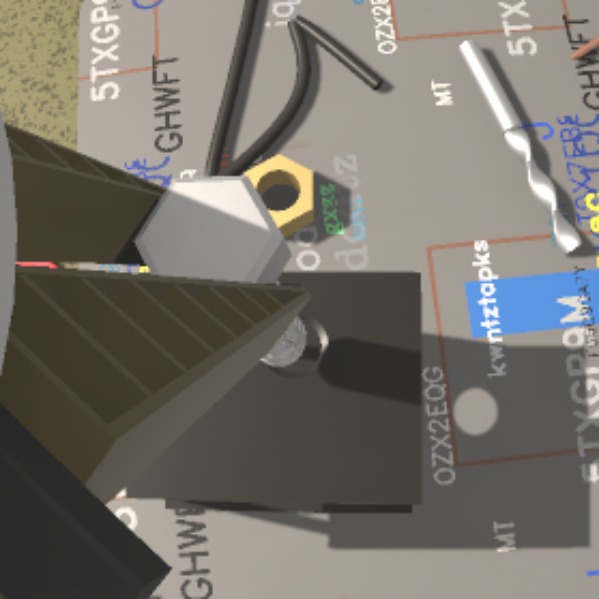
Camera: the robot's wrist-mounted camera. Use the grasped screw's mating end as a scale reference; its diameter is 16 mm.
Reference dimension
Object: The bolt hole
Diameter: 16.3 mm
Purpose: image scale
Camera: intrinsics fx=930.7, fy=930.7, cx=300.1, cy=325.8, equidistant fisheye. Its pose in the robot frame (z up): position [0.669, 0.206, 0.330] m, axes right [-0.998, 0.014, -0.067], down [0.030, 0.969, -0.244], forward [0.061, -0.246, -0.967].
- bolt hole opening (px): (294, 345)
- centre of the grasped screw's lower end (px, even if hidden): (279, 339)
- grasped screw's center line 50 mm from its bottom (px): (248, 295)
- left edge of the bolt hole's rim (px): (267, 346)
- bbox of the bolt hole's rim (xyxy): [267, 319, 321, 372]
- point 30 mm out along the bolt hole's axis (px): (286, 320)
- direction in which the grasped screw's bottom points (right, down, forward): [0.12, 0.22, 0.97]
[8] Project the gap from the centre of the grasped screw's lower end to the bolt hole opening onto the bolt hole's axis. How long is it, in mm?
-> Hard to tell from nearly end-on: probably 0 to 24 mm. A look from the side would settle it.
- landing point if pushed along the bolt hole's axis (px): (284, 352)
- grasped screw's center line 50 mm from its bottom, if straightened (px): (260, 289)
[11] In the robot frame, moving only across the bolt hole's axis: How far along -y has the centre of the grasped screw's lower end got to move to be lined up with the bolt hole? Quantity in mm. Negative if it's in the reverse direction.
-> 2
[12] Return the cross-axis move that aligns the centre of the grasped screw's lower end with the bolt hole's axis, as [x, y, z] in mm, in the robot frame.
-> [-3.1, -1.9, 0.0]
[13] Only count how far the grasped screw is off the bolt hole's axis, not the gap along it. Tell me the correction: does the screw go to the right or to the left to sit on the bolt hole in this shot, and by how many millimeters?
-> To the right, 3 millimeters
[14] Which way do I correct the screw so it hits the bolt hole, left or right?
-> right
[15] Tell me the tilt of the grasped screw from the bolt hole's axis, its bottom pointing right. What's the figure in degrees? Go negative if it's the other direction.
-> 3.2
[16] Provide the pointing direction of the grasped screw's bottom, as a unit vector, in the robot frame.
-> [-0.06, -0.03, -1.00]
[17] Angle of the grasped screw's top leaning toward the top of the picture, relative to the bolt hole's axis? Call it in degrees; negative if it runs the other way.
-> -1.6
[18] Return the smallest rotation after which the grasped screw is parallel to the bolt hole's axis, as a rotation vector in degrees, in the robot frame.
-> [2, -3, 0]
